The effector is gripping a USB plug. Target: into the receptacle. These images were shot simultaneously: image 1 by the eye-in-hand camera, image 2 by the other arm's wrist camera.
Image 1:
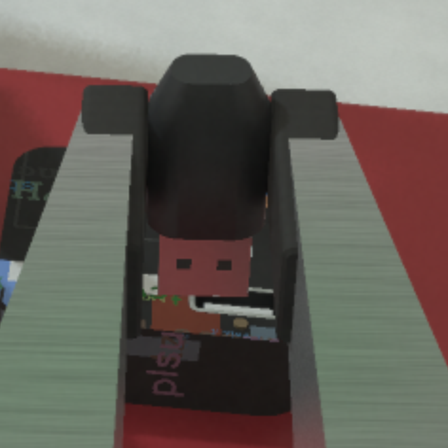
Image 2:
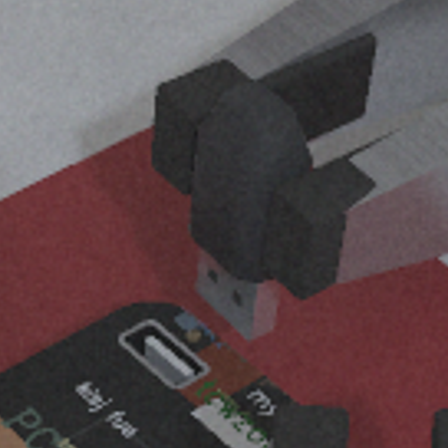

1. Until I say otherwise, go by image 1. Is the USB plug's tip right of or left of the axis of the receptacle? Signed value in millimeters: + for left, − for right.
5.2

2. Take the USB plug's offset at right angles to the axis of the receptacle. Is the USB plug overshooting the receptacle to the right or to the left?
left

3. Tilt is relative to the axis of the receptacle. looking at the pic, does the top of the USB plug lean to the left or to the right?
left

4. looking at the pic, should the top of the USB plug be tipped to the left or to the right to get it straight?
right

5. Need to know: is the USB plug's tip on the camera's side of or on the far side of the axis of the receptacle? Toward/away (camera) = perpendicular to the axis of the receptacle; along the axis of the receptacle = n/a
camera's side

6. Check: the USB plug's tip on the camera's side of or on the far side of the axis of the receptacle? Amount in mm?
camera's side, 8.6 mm

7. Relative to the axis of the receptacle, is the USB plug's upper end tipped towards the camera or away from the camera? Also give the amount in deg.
towards, 4 deg

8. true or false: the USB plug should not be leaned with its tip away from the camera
true

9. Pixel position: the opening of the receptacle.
(239, 301)

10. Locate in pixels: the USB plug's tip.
(202, 286)

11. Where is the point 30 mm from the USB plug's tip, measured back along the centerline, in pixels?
(209, 102)

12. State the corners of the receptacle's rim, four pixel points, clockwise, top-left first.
(194, 285), (282, 294), (284, 316), (194, 307)

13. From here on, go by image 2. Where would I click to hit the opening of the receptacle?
(163, 354)

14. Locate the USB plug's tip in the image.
(234, 310)

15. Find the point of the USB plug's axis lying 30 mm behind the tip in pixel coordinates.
(255, 139)

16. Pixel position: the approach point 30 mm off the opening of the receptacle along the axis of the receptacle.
(151, 185)

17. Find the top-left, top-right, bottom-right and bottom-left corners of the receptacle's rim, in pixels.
(121, 338), (150, 322), (205, 370), (176, 386)

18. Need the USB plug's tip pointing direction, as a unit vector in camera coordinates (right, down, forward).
[-0.12, 0.68, 0.72]

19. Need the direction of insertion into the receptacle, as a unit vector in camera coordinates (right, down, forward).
[0.00, 0.71, 0.70]

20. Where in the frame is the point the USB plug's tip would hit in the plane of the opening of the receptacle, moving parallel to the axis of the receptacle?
(235, 352)

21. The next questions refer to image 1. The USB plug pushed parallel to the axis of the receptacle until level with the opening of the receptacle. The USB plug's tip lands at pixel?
(195, 332)
